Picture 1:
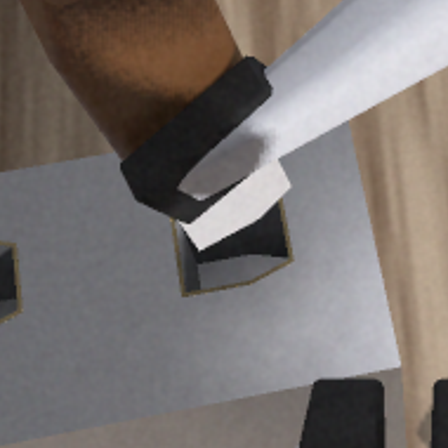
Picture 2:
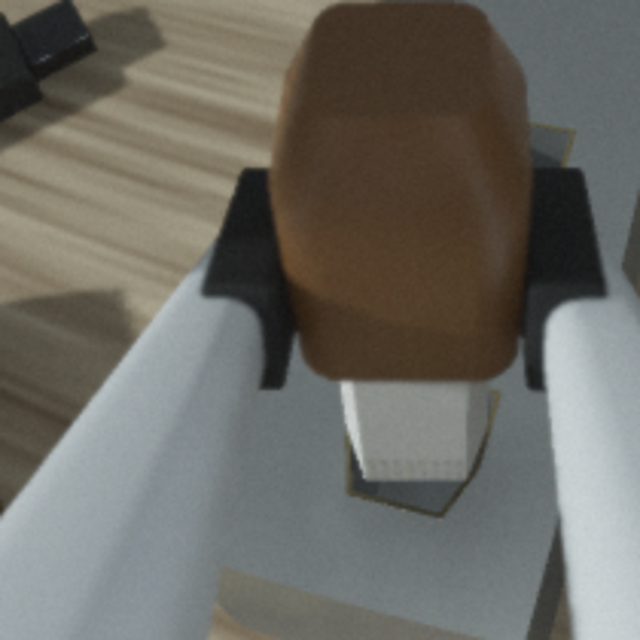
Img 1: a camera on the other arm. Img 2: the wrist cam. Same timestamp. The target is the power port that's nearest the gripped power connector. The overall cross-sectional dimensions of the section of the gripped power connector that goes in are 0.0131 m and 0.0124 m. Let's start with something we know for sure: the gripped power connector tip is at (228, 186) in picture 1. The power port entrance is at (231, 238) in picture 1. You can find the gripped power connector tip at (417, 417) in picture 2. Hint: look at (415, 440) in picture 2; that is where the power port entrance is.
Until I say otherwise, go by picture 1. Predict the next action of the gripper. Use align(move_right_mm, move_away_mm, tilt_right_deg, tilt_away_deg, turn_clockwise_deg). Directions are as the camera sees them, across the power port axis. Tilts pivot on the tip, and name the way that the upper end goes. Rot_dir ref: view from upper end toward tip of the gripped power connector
align(-1.6, -1.6, 8, -3, 16)

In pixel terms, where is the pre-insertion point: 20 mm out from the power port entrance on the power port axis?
(204, 157)

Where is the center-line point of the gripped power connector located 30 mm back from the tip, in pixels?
(138, 33)

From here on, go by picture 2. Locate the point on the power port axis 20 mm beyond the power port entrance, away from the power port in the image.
(388, 349)

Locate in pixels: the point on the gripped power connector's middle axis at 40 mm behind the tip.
(400, 93)

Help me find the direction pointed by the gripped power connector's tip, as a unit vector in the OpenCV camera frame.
[0.00, 0.71, 0.71]

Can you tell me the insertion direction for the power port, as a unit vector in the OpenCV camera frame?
[0.08, 0.62, 0.78]

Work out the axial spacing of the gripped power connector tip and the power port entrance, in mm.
10 mm

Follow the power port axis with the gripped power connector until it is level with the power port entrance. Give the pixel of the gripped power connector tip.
(428, 457)

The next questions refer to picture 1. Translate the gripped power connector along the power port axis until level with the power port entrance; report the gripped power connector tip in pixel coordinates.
(240, 224)

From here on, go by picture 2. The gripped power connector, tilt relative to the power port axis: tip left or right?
Left

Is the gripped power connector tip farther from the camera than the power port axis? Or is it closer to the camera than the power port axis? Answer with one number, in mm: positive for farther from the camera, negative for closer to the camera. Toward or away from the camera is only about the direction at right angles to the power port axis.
-2

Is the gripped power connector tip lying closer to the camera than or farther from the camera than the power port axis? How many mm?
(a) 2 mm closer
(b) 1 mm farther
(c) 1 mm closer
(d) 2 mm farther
a
